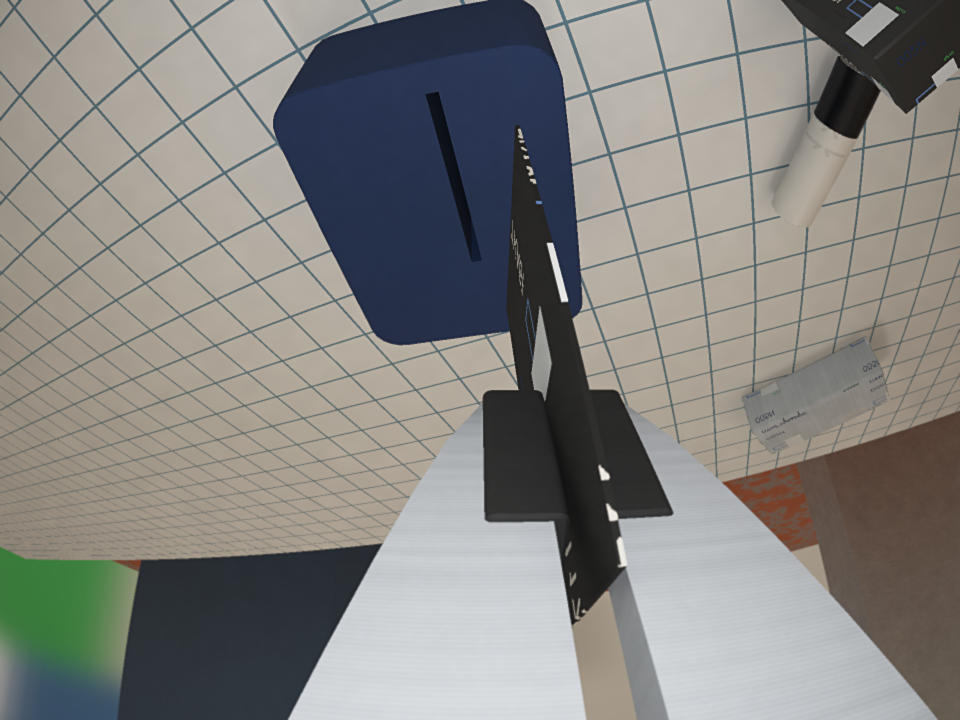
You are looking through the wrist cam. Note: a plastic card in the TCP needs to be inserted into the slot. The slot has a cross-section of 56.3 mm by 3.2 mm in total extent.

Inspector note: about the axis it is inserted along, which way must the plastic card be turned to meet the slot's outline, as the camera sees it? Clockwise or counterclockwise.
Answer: counterclockwise
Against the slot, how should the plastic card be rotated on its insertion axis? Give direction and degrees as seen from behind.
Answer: Anticlockwise 11°
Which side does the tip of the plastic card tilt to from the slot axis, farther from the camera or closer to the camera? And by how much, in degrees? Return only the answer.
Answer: 1° farther
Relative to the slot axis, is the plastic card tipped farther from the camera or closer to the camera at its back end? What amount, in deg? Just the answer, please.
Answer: 1° closer
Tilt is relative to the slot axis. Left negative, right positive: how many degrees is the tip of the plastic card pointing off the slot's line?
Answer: -3°
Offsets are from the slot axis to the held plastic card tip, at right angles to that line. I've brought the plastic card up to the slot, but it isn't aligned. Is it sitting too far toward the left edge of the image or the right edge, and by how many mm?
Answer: The right edge, 13 mm
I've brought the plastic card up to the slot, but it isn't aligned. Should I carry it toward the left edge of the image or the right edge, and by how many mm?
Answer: The left edge, 13 mm
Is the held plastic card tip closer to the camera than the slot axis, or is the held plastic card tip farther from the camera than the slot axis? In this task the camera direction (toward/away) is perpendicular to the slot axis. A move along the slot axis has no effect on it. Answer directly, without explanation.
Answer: Closer
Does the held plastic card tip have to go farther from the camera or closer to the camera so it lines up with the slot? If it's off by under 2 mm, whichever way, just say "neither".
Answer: Farther
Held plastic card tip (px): (512, 227)
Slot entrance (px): (456, 185)
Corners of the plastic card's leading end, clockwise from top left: (514, 130), (518, 130), (509, 303), (506, 303)
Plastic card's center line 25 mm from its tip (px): (526, 305)
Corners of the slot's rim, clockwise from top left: (425, 94), (438, 91), (482, 260), (471, 262)
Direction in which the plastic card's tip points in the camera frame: [-0.08, -0.79, 0.61]
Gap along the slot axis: 0.022 m
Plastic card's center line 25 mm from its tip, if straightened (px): (519, 306)
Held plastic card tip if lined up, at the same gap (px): (455, 238)
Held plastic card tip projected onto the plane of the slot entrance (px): (506, 175)
